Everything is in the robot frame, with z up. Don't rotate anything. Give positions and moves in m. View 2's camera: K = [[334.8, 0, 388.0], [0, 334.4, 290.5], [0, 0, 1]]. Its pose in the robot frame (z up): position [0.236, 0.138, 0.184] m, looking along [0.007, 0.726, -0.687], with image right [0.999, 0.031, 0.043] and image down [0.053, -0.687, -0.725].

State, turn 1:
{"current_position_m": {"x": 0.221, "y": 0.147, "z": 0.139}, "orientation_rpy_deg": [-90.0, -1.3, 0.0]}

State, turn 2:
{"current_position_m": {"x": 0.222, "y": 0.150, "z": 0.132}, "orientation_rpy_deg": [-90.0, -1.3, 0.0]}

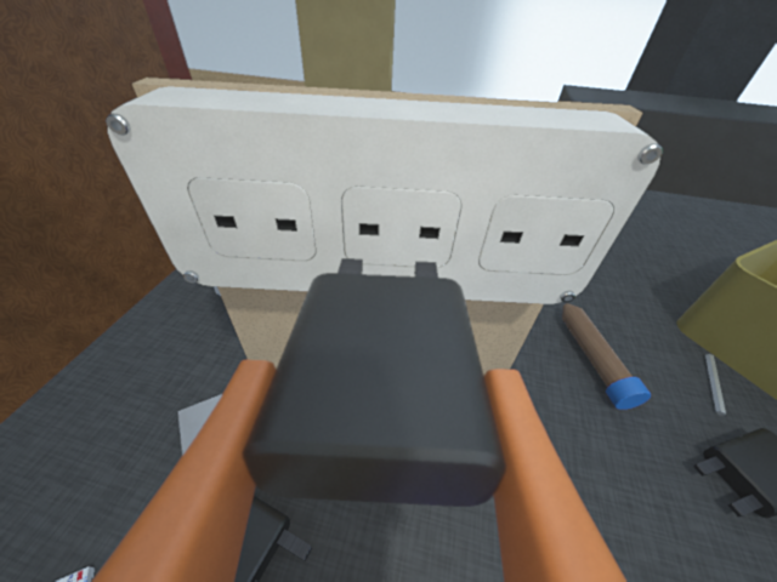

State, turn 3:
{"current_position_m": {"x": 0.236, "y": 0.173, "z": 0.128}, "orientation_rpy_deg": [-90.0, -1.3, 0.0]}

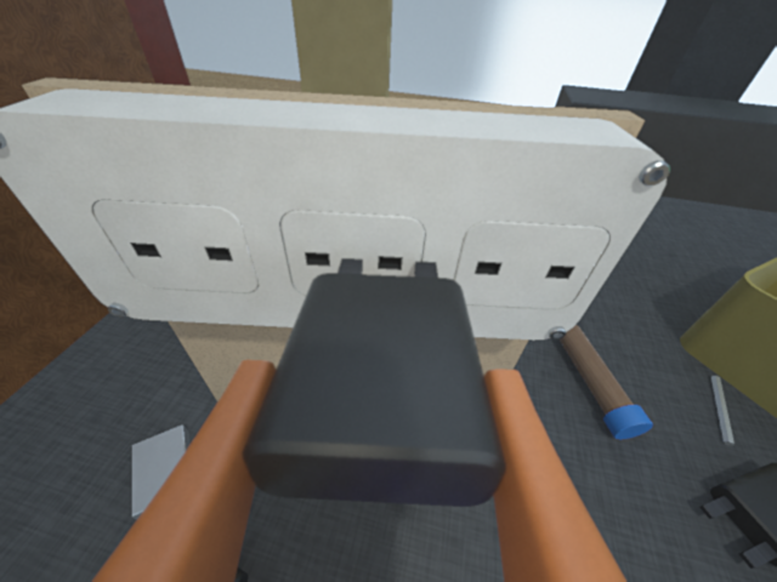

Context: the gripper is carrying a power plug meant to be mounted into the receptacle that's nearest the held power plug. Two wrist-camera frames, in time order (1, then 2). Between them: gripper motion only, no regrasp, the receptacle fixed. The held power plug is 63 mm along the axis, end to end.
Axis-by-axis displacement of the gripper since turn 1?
{"x": 0.015, "y": 0.026, "z": -0.011}

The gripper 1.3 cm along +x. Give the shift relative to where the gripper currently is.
{"x": 0.013, "y": 0.000, "z": 0.000}
